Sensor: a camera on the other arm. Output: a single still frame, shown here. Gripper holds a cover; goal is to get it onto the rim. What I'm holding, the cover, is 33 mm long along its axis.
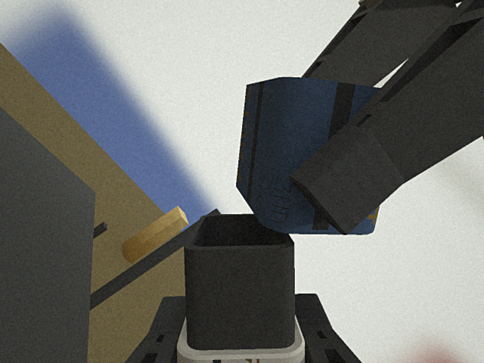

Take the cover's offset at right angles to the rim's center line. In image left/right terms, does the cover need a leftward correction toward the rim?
Yes

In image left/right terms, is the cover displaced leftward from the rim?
No

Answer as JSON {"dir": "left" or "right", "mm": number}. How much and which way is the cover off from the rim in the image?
{"dir": "right", "mm": 15.8}

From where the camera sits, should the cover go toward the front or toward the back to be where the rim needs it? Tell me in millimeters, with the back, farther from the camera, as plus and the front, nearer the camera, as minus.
-9.6 mm

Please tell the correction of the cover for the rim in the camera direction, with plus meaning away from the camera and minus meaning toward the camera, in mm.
-9.6 mm

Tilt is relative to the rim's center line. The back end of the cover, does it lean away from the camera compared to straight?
No

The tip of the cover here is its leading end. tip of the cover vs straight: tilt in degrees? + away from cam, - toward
+8.3°

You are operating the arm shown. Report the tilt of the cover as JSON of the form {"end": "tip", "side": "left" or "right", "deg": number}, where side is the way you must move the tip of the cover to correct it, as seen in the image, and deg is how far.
{"end": "tip", "side": "right", "deg": 7.7}

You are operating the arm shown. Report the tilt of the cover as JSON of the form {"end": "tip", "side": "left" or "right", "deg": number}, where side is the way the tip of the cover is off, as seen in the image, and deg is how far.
{"end": "tip", "side": "left", "deg": 7.7}
